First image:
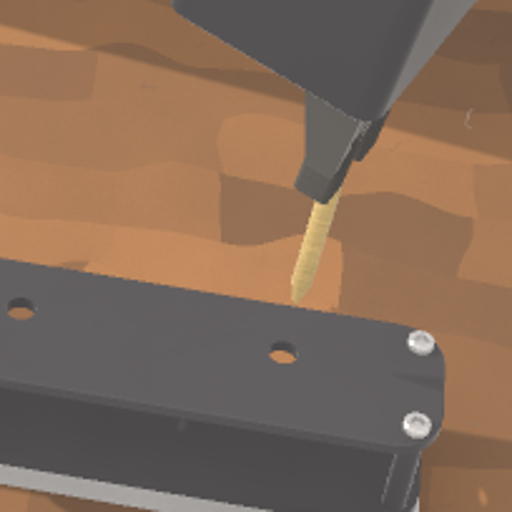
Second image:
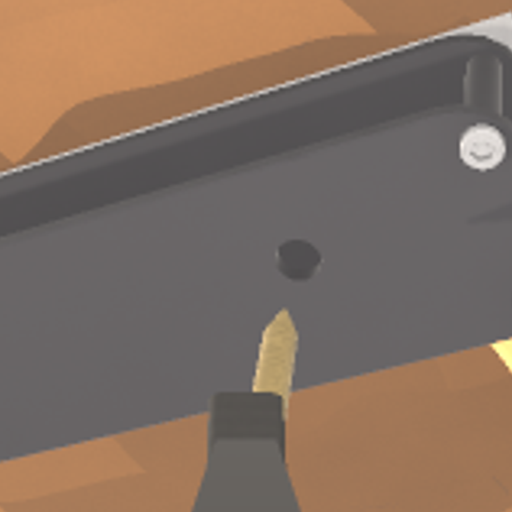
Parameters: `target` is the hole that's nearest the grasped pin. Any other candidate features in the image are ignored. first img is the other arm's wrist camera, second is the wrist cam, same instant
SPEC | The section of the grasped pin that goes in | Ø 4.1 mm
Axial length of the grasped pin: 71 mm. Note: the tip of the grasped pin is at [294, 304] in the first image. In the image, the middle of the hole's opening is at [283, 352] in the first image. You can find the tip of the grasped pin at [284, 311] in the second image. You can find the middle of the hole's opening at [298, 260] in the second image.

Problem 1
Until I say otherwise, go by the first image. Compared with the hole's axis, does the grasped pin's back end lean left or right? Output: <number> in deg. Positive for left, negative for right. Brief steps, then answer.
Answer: Leading end at [294, 304]
20 mm back along its center line: [317, 231]
If it were straight, that would be at [309, 231]
The difference has a component of 7.2 px right
At about 5.2 px/mm, that's 7.2 / 5.2 = 1.4 mm
Its back end leans asin(1.4 / 20) = 4° that way, so its leading end points left
So: -4
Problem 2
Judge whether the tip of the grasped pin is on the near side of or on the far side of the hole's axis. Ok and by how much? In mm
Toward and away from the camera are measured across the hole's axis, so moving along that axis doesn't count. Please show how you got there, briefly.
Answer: The first image: leading end at [294, 304], hole at [283, 352]
The second image: leading end at [284, 311], hole at [298, 260]
Let g be the gap along the axis, d the offset away from the first image's camera, and s the offset to the right in the first image
s ≈ 0.3 mm
In the first image it looks 9.9 mm out along the axis: 0.69 g + 0.72 d = 9.9
In the second image it looks 6.5 mm out along the axis: 0.52 g - 0.73 d - 0.44 s = 6.5
Solving: g = 13.7 mm, d = 0.7 mm
So: 0.7 mm to the far side
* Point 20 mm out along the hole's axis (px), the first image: [297, 284]
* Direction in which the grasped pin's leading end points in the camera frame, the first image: [-0.15, 0.69, 0.70]
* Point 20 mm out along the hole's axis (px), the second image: [276, 344]
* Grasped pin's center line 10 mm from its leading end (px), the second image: [277, 353]
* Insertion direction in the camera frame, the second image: [0.16, -0.43, 0.89]
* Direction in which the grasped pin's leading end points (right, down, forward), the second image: [0.11, -0.39, 0.92]
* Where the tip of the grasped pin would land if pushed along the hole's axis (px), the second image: [299, 255]
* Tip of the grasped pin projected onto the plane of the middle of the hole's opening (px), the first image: [285, 350]
